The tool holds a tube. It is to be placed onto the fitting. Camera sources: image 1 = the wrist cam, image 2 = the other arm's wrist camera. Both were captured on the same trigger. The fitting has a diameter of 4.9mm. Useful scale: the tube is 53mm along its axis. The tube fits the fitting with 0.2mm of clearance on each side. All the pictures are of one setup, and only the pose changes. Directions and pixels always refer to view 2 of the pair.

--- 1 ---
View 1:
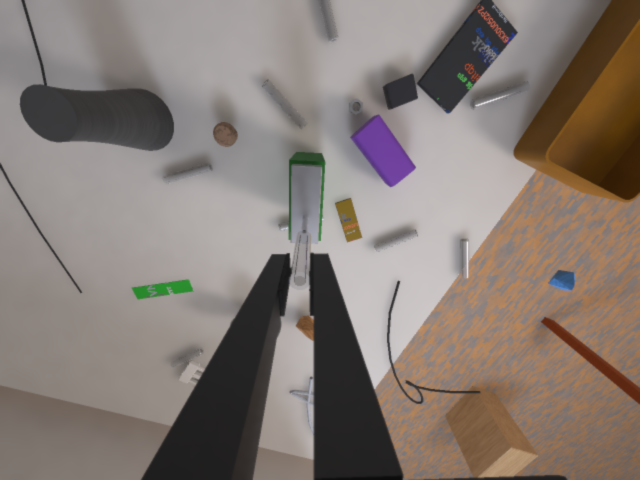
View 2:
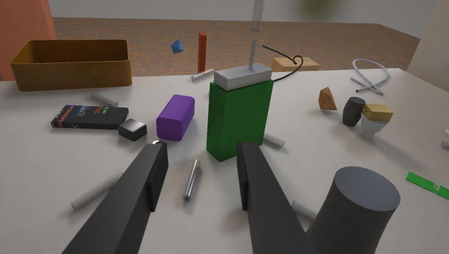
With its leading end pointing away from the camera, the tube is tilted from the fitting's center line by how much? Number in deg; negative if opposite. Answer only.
0.0
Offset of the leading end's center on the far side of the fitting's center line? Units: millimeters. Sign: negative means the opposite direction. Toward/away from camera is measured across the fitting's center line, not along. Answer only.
0

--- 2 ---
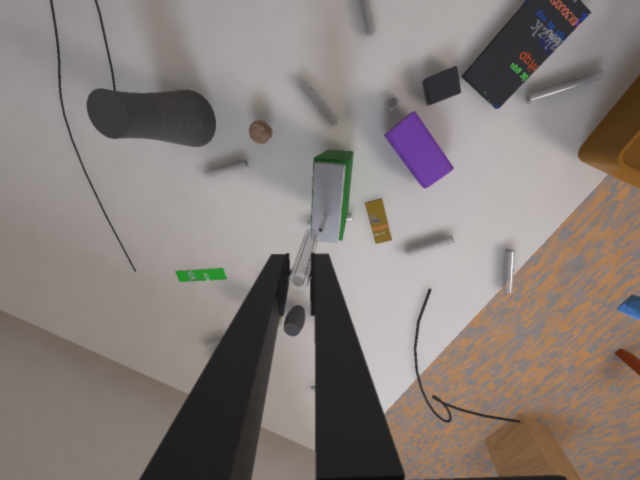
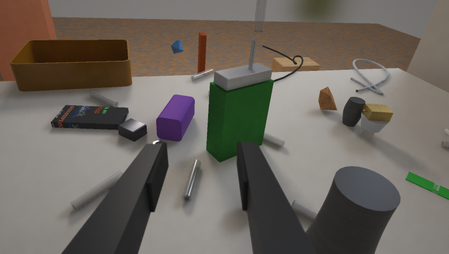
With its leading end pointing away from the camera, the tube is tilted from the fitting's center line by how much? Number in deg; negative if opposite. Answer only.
-3.5
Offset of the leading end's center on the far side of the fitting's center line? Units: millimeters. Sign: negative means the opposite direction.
-3

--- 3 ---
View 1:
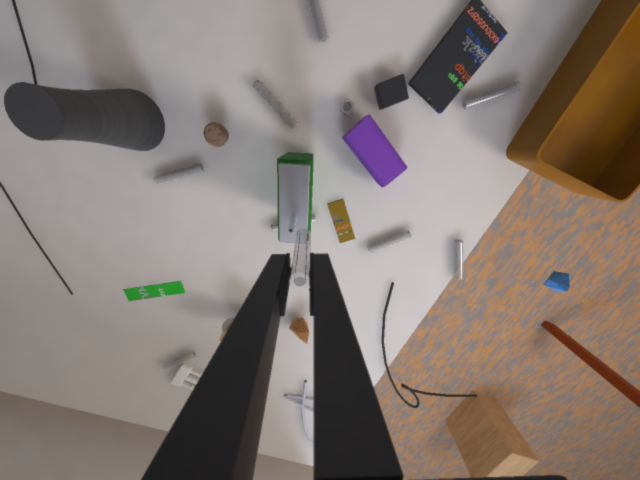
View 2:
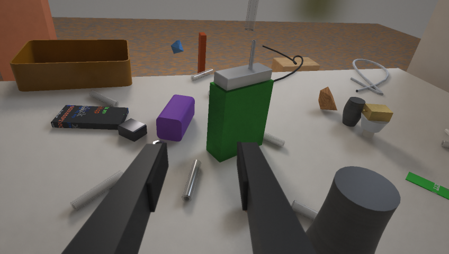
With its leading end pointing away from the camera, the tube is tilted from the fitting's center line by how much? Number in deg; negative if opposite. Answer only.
-2.0
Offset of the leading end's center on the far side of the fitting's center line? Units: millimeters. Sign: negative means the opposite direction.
6
